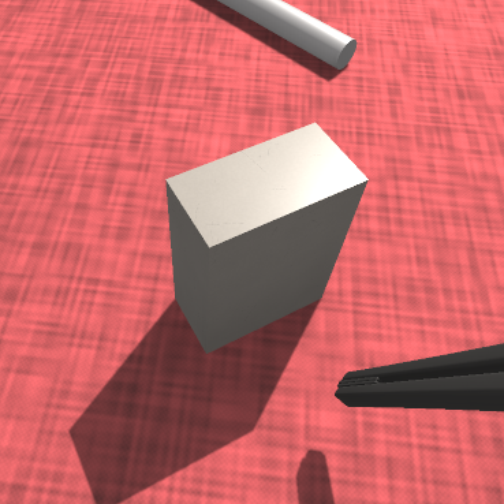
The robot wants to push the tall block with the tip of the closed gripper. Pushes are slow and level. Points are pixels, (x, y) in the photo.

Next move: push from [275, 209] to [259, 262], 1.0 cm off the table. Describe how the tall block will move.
It slides, and turns clockwise by about 15° (seen from above).
